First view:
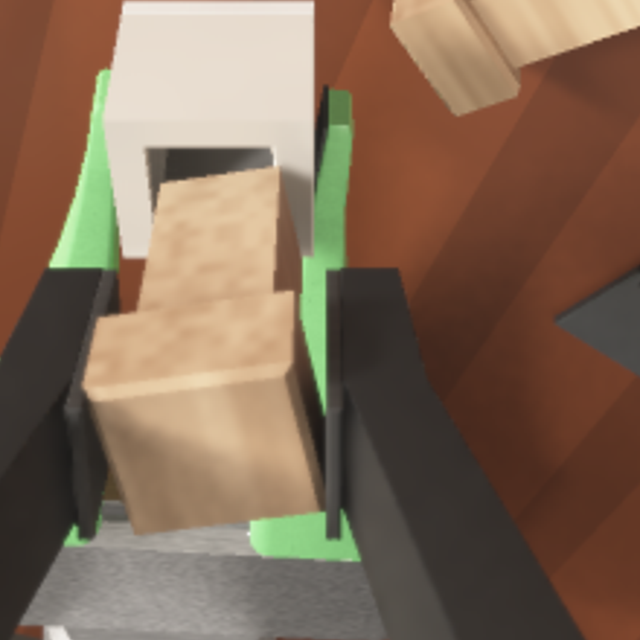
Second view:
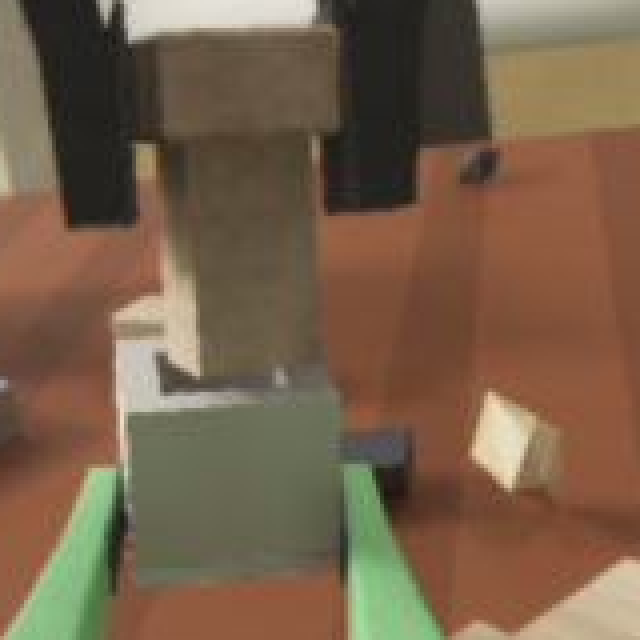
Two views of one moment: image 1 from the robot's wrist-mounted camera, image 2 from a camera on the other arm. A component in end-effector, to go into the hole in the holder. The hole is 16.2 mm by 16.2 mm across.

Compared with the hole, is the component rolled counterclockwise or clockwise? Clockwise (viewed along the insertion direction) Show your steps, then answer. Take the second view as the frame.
Across its tip, its midline runs from x=183, y=368 to x=302, y=355
Matched to the hole, that would run from x=181, y=366 to x=305, y=357
So it's rolled about 10° counterclockwise
Answer: counterclockwise
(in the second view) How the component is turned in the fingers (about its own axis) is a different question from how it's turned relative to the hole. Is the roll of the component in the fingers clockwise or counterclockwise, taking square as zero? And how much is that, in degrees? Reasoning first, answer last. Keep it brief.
Across its tip, its midline runs from x=183, y=368 to x=302, y=355
Square in the fingers, that would run from x=181, y=366 to x=305, y=357
So it's rolled about 10° counterclockwise
Answer: 10° counterclockwise
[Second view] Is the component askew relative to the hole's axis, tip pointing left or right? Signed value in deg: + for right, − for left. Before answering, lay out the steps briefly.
Tip at x=243, y=362
30 mm back along its center line: x=230, y=127
If it were straight, that would be at x=235, y=132
The difference has a component of 5.2 px left
At about 8.05 px/mm, that's 5.2 / 8.05 = 0.6 mm
Its back end leans asin(0.6 / 30) = 1° that way, so its tip points right
Answer: 1
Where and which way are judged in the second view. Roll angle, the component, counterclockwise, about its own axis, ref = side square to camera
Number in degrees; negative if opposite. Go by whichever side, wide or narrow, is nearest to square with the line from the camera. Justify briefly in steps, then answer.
Across its tip, its midline runs from x=183, y=368 to x=302, y=355
Square to the camera, that would run from x=181, y=365 to x=305, y=358
So it's rolled about 16° counterclockwise
Answer: 16
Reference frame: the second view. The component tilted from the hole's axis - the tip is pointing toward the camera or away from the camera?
toward
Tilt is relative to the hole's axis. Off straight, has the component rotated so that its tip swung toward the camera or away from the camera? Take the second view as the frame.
Toward the camera
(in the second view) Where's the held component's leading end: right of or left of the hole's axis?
right
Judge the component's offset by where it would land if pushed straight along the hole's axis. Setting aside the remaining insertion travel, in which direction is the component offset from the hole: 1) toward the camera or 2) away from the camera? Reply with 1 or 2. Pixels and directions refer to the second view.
1
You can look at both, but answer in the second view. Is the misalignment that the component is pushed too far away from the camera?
No
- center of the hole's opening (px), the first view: x=213, y=192
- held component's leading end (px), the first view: x=233, y=223
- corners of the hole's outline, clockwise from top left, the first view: x=146, y=148, x=272, y=148, x=275, y=232, x=157, y=232
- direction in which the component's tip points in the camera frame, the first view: [0.00, -0.50, 0.87]
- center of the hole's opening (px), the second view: x=220, y=367
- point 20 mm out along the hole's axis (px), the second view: x=215, y=219
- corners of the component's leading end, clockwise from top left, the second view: x=168, y=360, x=283, y=348, x=323, y=364, x=199, y=377
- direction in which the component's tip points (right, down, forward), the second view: [0.05, 0.99, 0.11]
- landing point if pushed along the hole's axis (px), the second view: x=244, y=376
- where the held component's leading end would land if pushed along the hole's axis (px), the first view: x=233, y=212
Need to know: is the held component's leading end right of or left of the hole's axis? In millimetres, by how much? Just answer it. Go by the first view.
3.0 mm right
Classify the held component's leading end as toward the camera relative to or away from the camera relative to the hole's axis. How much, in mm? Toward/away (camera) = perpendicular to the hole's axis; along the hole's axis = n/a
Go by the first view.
3.7 mm away
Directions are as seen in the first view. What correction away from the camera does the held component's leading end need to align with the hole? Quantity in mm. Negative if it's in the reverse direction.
-3.7
